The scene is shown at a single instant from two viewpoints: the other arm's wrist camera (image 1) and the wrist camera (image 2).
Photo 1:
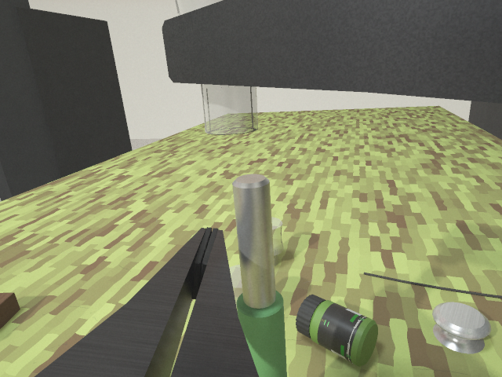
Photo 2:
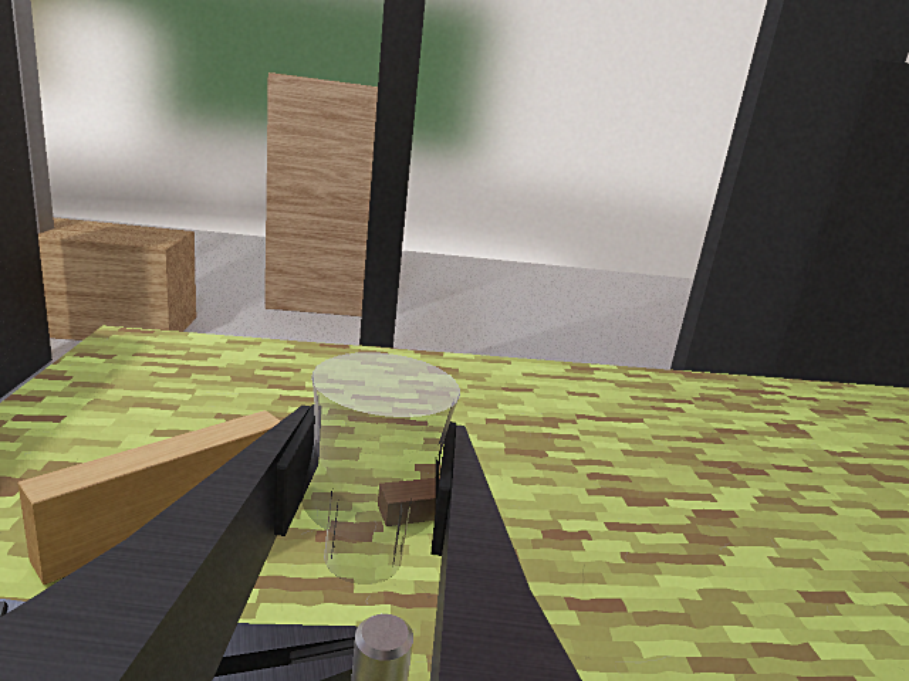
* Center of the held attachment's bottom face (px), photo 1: (231, 131)
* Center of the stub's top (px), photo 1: (250, 178)
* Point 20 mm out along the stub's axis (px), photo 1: (246, 129)
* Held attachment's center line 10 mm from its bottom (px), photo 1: (229, 103)
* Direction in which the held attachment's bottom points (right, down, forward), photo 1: [0.06, 0.95, 0.29]
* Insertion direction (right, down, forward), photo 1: [0.07, 0.94, 0.33]
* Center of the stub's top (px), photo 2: (385, 631)
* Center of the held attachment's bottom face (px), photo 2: (363, 557)
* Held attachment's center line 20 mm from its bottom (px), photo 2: (372, 490)
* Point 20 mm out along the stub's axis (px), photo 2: (391, 569)
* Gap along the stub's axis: 20.6 mm
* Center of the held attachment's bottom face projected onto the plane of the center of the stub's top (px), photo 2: (357, 620)
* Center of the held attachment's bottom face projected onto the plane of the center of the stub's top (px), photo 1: (236, 184)
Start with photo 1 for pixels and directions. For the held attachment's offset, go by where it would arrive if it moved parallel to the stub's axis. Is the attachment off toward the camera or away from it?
toward
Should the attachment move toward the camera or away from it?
away
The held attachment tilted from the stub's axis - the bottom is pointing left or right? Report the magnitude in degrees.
1 degree left
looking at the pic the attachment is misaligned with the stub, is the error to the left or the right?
to the left
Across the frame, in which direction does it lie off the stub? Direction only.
left
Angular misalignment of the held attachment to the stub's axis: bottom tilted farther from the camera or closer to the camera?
Closer
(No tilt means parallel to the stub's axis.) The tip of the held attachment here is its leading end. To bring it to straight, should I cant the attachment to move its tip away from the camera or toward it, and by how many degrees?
Tip away from the camera, 2°
